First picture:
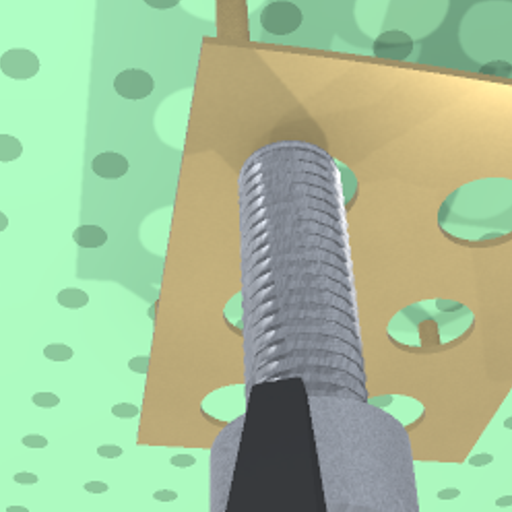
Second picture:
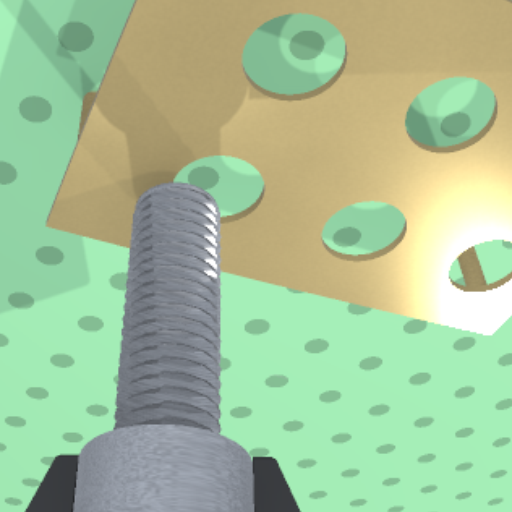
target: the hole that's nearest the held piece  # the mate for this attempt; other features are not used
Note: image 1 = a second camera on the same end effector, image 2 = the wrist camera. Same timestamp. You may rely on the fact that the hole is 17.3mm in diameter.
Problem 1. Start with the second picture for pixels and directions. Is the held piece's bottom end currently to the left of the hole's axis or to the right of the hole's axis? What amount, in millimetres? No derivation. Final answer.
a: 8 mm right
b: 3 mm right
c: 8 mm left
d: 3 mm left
c
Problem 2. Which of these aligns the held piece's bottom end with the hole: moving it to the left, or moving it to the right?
Right
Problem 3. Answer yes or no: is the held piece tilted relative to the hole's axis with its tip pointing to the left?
No
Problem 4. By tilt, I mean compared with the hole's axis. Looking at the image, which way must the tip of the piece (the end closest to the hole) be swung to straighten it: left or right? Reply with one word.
left
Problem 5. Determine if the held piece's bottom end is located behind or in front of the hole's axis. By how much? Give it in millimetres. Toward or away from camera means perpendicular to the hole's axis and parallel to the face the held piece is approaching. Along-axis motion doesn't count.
1 mm behind
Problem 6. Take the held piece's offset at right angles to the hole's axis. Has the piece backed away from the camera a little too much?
Yes
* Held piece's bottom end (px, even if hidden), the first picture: [289, 176]
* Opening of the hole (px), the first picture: [305, 192]
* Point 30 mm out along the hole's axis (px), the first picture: [321, 339]
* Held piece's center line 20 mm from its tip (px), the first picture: [296, 269]
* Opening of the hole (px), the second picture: [218, 191]
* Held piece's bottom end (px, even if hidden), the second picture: [177, 211]
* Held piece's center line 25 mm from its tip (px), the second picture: [171, 321]
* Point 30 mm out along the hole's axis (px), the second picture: [226, 320]
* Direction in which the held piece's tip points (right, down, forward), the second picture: [0.00, -0.69, 0.72]
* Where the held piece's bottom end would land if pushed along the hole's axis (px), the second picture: [176, 197]
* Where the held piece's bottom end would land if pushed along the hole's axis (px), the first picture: [287, 160]
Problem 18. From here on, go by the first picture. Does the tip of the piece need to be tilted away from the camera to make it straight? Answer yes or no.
no
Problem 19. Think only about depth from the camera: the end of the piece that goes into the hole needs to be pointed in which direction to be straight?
Toward the camera
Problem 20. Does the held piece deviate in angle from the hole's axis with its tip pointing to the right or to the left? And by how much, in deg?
1° right
